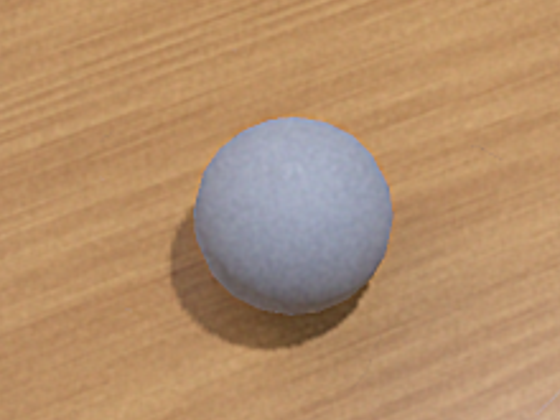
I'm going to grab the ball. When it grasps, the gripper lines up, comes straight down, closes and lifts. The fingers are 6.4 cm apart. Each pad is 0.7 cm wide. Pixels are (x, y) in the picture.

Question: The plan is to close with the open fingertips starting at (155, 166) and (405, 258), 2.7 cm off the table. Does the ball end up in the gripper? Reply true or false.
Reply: true
